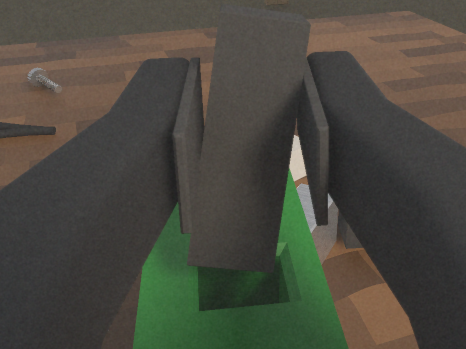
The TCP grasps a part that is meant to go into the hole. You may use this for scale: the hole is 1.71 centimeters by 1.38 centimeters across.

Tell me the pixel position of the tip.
(230, 252)

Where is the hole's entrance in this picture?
(241, 274)

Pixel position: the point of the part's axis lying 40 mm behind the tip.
(259, 44)

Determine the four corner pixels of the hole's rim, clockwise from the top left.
(197, 255), (279, 248), (290, 294), (198, 304)

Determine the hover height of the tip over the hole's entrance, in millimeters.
7.3 mm

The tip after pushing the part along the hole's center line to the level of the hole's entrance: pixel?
(230, 285)

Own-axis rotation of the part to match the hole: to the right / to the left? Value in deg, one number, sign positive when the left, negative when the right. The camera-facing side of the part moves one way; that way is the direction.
-4.7

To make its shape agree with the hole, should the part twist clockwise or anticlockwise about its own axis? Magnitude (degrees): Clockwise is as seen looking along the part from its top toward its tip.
anticlockwise, 4.7°

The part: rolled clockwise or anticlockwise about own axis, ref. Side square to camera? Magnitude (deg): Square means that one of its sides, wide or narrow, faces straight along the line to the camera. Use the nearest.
anticlockwise, 3.6°

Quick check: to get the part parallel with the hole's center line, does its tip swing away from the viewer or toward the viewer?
away

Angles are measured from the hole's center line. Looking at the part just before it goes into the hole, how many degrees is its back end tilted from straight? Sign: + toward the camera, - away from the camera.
-7.4°

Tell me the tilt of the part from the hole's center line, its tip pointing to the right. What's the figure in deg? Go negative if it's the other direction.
-8.1

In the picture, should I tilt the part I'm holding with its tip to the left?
No

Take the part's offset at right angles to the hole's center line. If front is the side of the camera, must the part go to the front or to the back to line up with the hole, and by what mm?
To the back, 2.9 mm.

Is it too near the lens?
Yes
